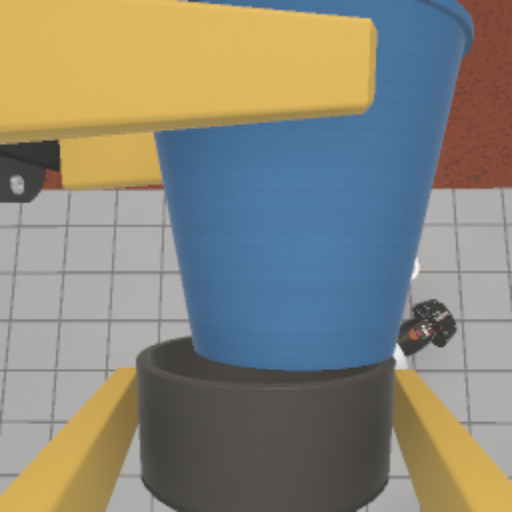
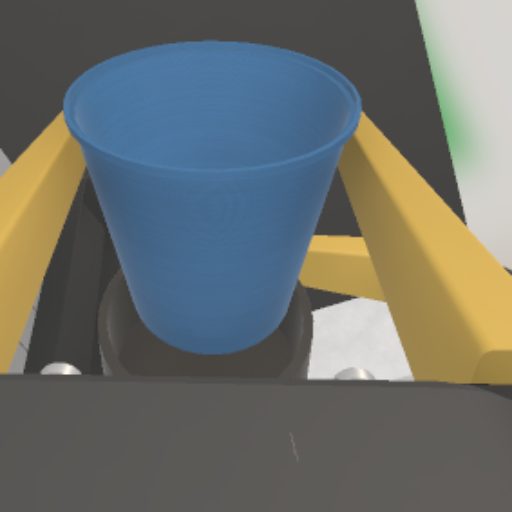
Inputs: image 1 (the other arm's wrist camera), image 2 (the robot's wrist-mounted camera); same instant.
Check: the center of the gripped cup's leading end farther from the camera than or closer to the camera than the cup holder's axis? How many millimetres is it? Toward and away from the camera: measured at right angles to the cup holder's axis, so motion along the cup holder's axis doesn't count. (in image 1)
2.0 mm closer
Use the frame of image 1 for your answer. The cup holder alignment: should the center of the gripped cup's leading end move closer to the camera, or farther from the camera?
Farther
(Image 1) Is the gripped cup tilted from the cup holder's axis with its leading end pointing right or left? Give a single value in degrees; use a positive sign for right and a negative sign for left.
0
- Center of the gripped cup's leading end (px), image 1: (293, 346)
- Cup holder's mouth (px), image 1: (265, 352)
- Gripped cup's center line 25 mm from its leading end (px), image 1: (295, 245)
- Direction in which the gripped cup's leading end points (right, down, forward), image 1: [0.00, 0.98, 0.20]
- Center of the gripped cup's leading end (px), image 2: (211, 282)
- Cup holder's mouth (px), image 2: (205, 306)
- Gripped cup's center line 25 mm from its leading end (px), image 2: (211, 221)
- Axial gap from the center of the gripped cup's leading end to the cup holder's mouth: 2.2 mm
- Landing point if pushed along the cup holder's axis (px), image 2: (211, 287)
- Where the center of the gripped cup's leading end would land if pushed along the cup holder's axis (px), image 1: (293, 354)
